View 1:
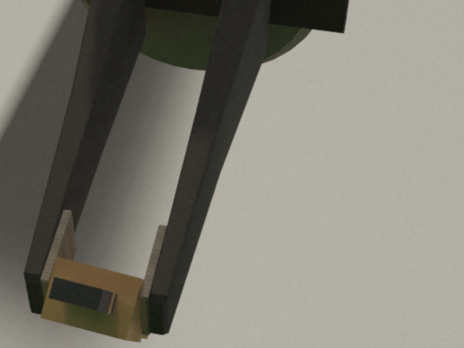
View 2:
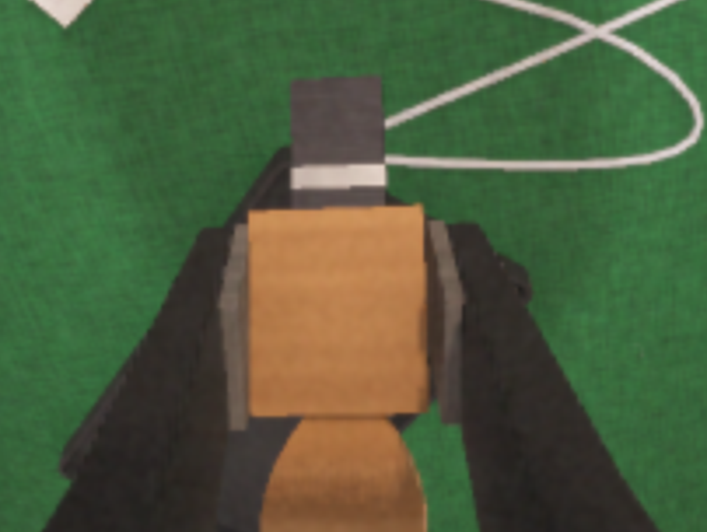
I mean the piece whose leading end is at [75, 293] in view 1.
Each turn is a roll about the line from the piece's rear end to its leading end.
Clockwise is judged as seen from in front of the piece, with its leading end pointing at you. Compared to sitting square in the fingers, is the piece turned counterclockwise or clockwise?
clockwise
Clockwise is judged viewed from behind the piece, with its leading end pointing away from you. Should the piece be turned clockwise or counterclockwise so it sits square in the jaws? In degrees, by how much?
5.1 degrees clockwise
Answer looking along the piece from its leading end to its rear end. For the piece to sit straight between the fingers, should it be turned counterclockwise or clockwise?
counterclockwise
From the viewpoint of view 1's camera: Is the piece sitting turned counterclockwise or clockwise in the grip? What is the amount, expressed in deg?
5.1 degrees clockwise
